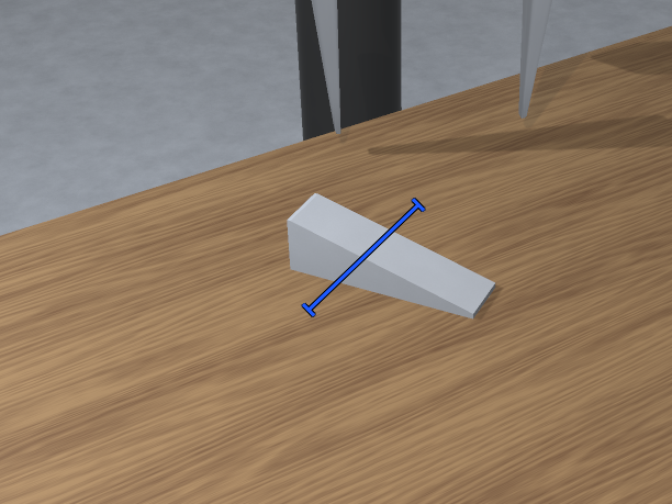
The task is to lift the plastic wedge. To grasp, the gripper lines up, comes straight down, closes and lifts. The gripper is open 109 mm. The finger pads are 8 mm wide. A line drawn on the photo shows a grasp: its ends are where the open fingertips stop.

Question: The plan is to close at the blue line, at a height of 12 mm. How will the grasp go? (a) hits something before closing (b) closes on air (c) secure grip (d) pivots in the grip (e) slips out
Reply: c
